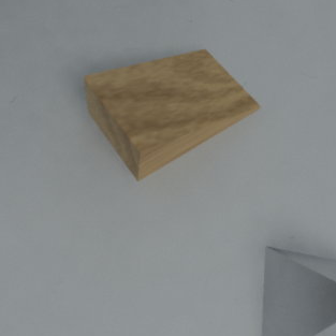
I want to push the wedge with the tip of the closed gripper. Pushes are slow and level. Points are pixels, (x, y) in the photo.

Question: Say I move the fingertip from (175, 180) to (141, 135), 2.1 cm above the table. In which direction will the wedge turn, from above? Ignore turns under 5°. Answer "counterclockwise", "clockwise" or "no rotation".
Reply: clockwise
